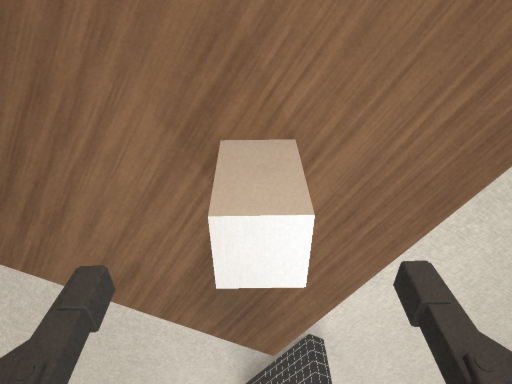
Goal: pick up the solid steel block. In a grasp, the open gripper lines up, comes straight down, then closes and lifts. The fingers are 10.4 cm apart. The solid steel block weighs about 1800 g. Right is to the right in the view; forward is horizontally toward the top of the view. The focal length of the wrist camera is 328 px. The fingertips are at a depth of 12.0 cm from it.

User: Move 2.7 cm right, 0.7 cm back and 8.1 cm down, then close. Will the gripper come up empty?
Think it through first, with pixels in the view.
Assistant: Open fingertips: [209, 175] and [388, 173]
Their height above the table: 4.5 cm
Way in: clear.
The fingers overlap it by 3.8 cm from their tips.
They meet a corner or a slope.
That's too steep for friction to hold.
Answer: Yes

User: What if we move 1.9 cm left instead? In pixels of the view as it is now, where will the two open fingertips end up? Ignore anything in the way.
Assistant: [58, 278] and [343, 274]

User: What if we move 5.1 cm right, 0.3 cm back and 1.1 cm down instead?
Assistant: [252, 260] and [510, 256]

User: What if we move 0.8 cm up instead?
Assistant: [102, 297] and [404, 292]

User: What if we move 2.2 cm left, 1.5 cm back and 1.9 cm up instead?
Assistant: [39, 349] and [341, 344]

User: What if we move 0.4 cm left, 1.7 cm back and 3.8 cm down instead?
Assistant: [139, 239] and [352, 236]

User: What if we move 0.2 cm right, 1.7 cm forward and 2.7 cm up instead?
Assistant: [69, 313] and [455, 307]

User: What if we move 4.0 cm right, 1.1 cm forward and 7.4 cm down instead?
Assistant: [229, 153] and [424, 150]

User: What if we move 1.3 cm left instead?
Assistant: [76, 278] and [360, 273]
